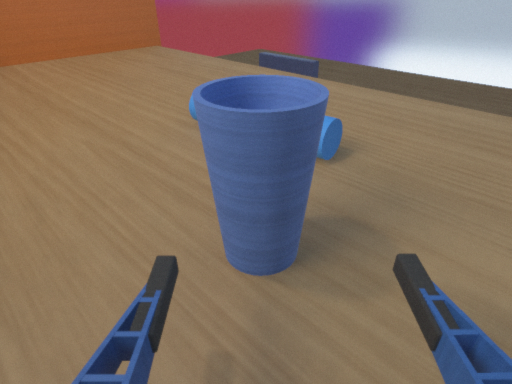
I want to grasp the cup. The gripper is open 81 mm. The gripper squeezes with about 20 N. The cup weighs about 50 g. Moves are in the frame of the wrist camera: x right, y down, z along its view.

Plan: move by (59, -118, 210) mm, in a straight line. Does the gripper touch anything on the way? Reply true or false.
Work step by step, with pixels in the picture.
Path of the gripper's tip: (285, 262) to (326, 99)
Height above the table: 46 mm to 36 mm
After 48 mm, a finger hits the cup at (218, 195).
Answer: true
